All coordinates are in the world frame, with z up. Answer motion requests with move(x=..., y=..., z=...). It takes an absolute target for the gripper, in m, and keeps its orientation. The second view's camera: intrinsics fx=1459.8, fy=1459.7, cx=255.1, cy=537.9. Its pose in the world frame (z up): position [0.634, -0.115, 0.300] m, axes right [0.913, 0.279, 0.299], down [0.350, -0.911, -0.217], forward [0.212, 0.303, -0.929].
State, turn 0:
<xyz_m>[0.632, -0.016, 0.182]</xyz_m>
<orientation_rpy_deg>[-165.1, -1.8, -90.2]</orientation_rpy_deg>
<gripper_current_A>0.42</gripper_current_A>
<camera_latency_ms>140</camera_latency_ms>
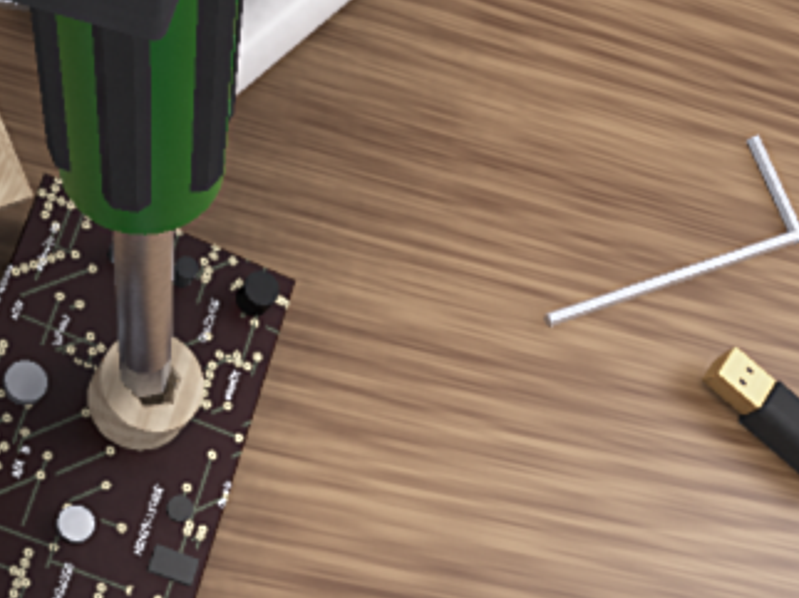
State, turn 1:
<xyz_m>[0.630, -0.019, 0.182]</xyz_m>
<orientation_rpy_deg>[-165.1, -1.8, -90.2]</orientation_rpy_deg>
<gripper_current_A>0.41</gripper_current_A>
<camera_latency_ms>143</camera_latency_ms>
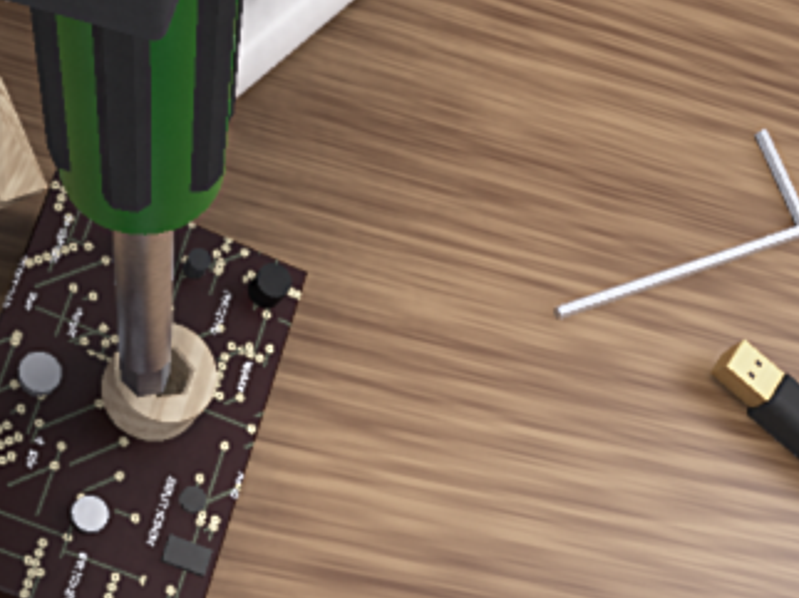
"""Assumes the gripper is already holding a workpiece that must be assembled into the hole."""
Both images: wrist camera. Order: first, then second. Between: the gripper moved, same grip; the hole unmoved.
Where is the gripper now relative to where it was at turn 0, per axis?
[-0.002, -0.003, 0.000]
